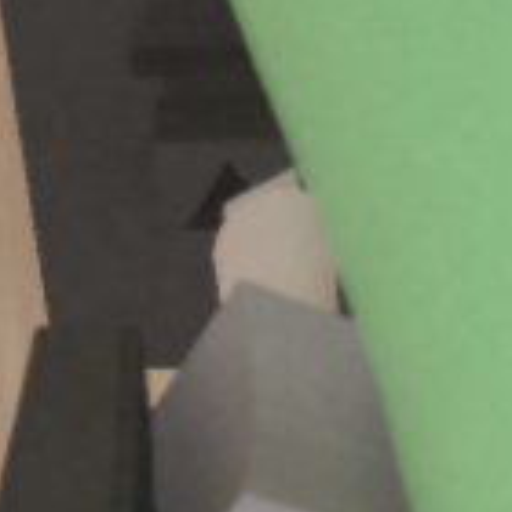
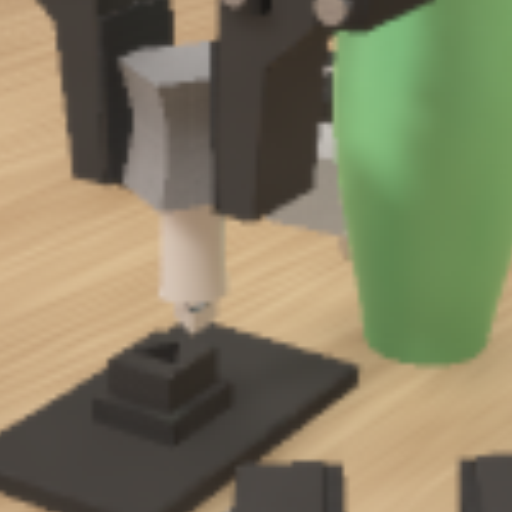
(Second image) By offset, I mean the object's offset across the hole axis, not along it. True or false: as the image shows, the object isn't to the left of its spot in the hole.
True
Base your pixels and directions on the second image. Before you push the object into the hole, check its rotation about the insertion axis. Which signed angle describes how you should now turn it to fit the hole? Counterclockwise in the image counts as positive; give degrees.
+29.6°
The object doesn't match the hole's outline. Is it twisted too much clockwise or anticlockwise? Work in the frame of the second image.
clockwise
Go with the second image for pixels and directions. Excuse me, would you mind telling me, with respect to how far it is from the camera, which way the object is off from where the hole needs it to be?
Too far from the camera
